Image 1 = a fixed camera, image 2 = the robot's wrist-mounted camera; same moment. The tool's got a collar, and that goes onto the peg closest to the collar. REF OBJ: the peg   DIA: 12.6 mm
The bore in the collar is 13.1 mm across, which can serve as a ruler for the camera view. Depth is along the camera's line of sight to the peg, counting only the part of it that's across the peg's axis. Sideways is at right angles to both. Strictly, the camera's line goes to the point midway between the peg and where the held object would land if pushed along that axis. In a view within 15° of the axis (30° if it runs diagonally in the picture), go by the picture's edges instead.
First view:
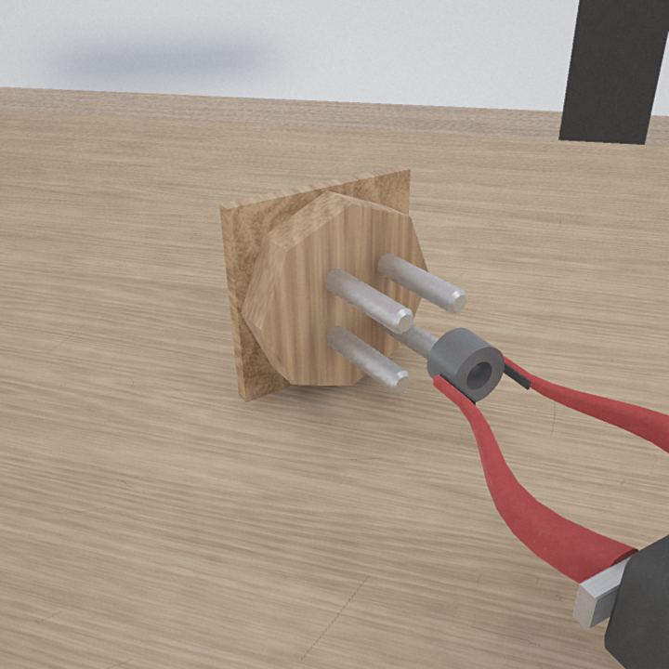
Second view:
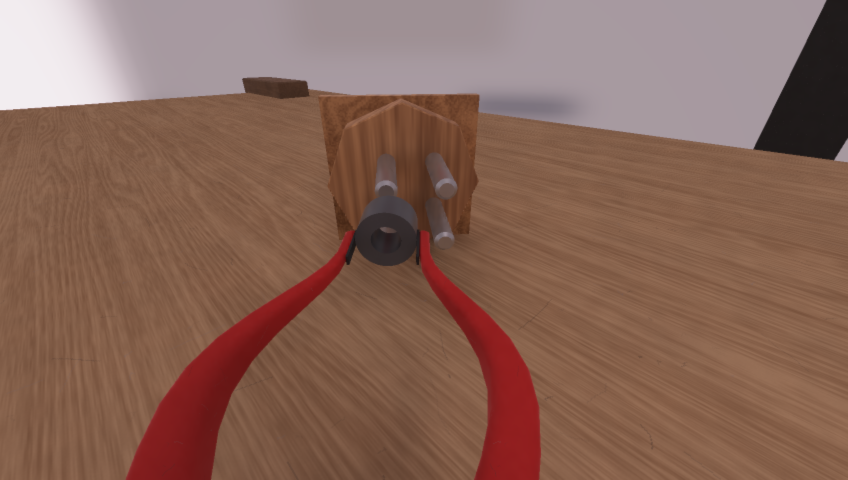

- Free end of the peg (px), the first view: (405, 323)
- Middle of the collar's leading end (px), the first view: (451, 355)
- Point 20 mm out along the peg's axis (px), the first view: (434, 341)
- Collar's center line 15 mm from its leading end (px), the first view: (474, 371)
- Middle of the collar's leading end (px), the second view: (389, 221)
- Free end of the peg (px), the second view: (386, 192)
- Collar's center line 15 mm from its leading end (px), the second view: (386, 236)
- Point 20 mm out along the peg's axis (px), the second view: (386, 207)
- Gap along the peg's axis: 29.4 mm
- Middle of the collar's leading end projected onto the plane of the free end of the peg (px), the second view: (389, 197)
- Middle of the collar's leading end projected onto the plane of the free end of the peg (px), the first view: (407, 327)

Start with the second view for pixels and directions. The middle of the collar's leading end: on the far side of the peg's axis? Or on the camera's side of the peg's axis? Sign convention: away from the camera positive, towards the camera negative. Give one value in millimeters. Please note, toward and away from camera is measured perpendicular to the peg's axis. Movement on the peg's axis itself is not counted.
3.0

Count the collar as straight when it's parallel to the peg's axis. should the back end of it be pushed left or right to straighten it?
right

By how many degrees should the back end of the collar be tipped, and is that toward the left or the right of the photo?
6°, toward the right.

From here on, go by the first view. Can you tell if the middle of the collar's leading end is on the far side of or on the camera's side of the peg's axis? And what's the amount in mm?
Far side, 3.2 mm
